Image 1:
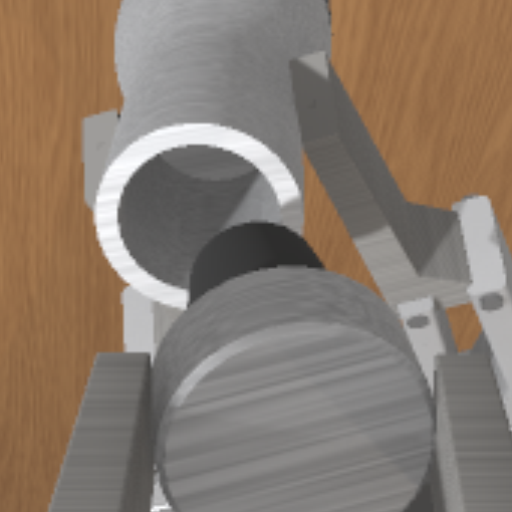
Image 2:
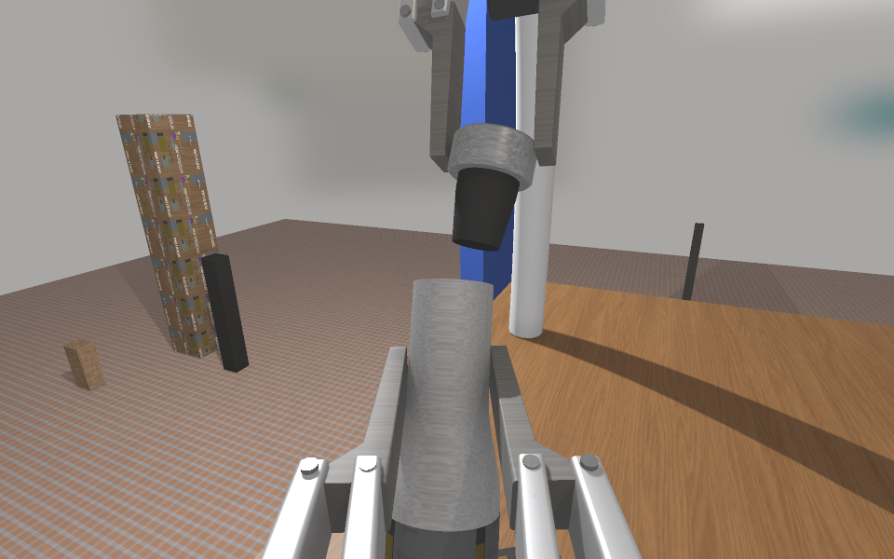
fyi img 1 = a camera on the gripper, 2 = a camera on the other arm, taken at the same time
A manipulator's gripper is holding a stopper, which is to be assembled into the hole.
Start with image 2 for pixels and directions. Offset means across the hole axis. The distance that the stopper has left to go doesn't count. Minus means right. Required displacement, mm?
8 mm
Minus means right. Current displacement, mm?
-8 mm
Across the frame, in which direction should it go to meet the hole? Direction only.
left
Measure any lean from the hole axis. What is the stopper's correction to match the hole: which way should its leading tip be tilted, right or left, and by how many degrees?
Right, 8 degrees
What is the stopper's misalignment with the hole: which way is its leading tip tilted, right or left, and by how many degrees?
Left, 8 degrees
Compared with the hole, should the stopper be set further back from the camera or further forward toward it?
Further back
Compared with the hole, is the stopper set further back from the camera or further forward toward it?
Further forward
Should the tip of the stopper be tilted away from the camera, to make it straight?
No
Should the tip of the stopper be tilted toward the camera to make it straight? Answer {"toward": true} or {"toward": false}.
{"toward": true}
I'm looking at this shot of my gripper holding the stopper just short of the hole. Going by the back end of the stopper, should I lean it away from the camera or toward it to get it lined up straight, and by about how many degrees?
Away from the camera, 2°
